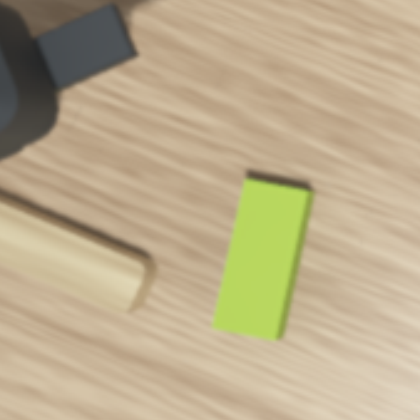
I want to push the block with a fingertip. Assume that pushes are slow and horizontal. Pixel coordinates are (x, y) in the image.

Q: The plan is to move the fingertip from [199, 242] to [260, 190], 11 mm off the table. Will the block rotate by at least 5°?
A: Yes.
